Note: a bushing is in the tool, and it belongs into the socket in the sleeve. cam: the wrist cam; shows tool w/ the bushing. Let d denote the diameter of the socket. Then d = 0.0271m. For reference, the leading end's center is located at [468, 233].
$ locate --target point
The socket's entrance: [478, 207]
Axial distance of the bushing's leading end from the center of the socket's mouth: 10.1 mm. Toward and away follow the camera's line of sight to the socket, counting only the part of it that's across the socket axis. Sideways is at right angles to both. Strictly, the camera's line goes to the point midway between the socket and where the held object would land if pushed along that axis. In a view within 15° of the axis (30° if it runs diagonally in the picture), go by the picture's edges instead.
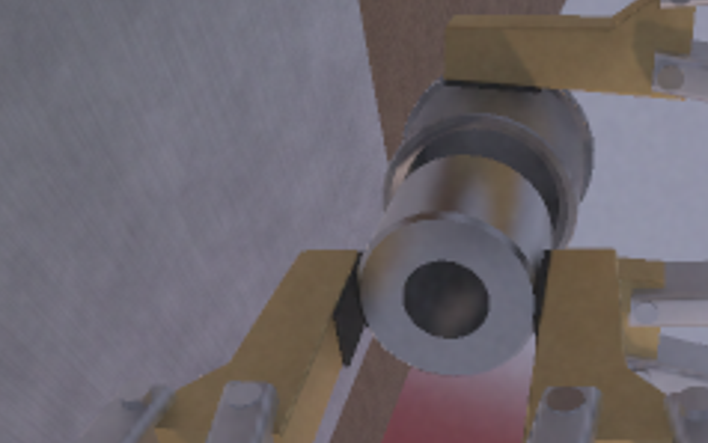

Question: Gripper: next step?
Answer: It's lined up and straight, so guide it straight in.
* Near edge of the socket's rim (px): [503, 137]
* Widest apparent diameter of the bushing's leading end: 167 px
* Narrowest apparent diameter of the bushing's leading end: 148 px
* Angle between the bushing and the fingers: 4.5°
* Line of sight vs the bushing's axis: 27.0°
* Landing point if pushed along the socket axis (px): [478, 207]
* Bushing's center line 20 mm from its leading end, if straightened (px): [447, 293]
